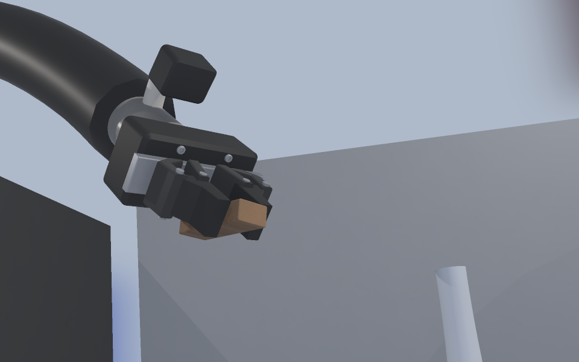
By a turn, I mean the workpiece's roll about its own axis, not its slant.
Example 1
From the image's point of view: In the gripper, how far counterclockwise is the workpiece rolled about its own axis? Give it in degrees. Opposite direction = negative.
-8
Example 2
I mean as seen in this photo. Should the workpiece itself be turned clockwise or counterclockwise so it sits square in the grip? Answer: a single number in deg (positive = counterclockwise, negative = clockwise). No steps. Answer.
8
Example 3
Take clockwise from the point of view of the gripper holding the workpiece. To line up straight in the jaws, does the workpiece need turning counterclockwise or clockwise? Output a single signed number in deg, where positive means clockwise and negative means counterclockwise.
8
